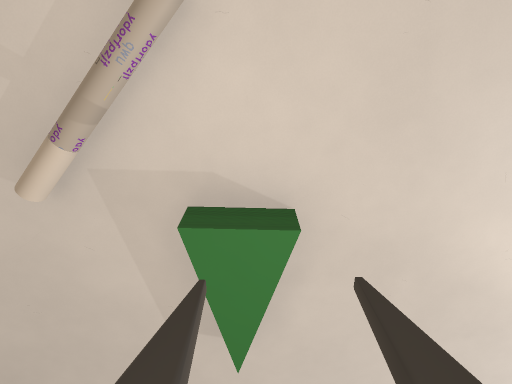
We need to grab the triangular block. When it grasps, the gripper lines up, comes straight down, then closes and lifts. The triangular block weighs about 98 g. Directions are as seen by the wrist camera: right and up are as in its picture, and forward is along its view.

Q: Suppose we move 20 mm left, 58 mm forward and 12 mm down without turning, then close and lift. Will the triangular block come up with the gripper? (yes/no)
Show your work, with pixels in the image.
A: Open fingertips: [190, 274] and [291, 272]
Their height above the table: 15 mm
Way in: clear.
The fingers overlap it by 13 mm from their tips.
Width at the pads: 46 mm
Once gripped, the pads press on it about 15° from head-on.
Weight: about 98 g
Center of mass: [239, 271], 1 mm horizontally from the middle of where it's gripped
The pads can hold that.
Answer: yes

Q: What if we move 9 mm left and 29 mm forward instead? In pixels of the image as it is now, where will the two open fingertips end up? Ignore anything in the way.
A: [198, 267] and [318, 265]

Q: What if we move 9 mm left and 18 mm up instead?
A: [186, 244] and [334, 241]
